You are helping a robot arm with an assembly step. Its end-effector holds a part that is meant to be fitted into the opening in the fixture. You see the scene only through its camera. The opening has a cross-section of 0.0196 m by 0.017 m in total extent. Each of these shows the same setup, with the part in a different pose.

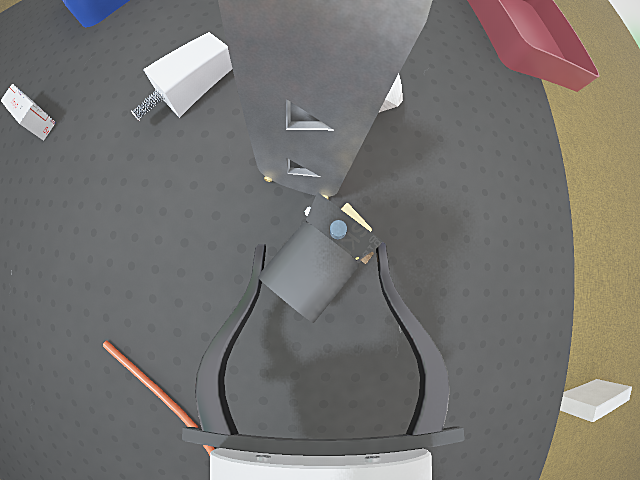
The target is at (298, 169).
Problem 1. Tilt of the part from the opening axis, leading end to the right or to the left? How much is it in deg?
Right, 22°

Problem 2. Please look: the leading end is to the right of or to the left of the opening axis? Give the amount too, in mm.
Right, 33.9 mm
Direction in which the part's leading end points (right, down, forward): [0.62, -0.75, 0.21]

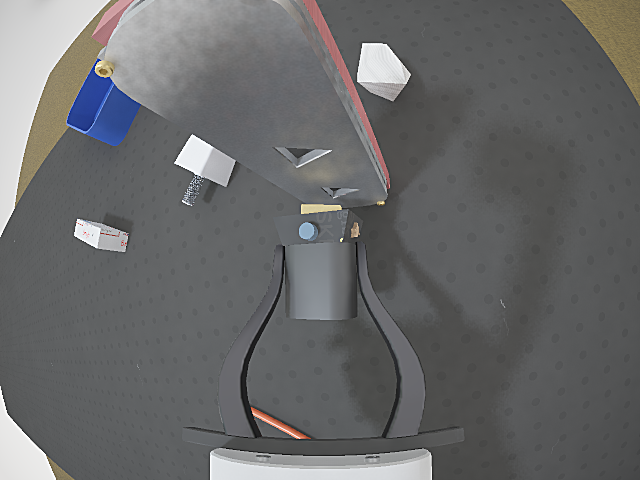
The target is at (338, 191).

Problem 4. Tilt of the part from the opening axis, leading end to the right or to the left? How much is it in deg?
0°

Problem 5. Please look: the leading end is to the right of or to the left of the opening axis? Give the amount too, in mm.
Left, 9.4 mm
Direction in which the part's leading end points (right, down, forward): [-0.02, -0.99, 0.15]

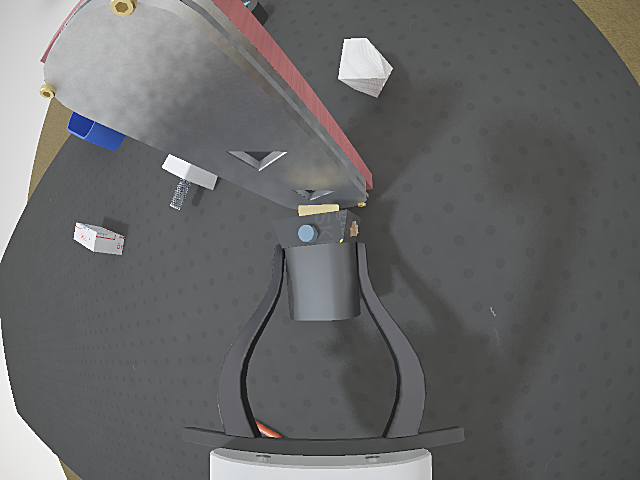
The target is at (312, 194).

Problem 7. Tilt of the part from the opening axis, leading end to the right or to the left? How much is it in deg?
Left, 3°

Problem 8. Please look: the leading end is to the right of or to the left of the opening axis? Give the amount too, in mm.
Right, 2.2 mm
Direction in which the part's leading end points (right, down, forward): [-0.08, -0.99, 0.11]

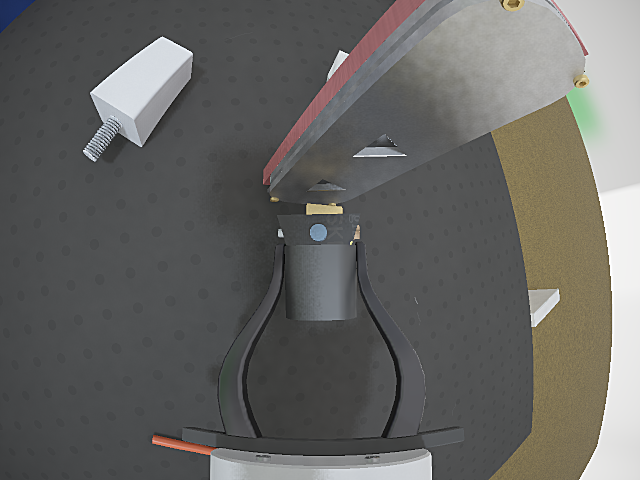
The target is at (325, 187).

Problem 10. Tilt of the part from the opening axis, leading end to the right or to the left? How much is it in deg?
0°

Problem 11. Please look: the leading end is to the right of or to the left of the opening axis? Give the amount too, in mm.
Left, 2.8 mm
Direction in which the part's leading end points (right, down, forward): [-0.02, -1.00, 0.10]

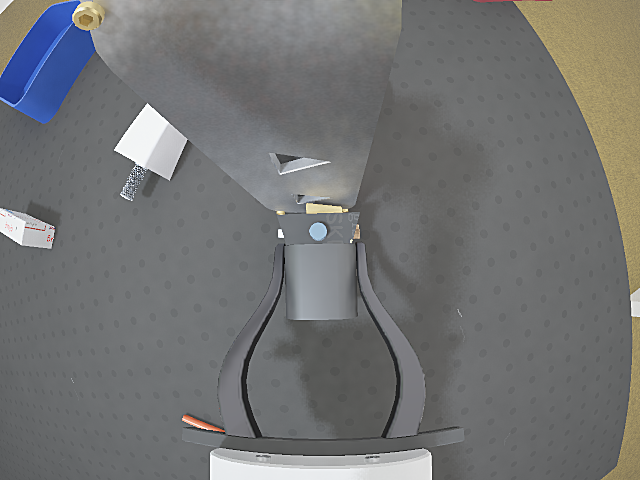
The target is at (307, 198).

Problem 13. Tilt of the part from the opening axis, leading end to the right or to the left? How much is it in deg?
0°

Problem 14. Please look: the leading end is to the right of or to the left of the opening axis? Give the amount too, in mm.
Right, 5.5 mm
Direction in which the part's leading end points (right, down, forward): [-0.03, -0.99, 0.13]
